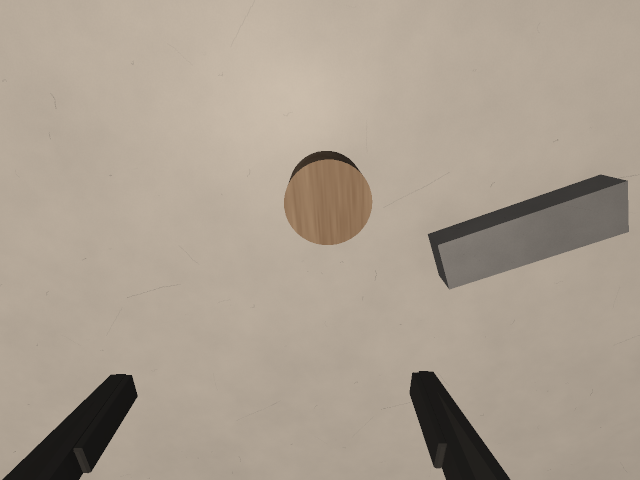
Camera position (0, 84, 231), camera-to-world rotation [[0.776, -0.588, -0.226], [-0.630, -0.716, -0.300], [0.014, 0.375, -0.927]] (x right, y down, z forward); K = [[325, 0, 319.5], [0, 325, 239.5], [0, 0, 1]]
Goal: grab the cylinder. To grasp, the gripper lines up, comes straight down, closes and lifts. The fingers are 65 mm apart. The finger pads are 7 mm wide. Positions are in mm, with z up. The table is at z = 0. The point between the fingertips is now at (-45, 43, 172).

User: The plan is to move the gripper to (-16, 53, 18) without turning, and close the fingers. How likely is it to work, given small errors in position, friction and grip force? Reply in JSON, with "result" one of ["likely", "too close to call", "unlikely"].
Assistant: {"result": "too close to call"}

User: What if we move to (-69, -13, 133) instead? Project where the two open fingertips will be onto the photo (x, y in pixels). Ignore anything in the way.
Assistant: (255, 415) and (411, 413)

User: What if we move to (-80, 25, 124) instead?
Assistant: (177, 359) and (333, 358)

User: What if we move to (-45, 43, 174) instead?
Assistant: (132, 389) and (411, 386)

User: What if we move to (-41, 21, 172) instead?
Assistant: (216, 427) and (471, 424)
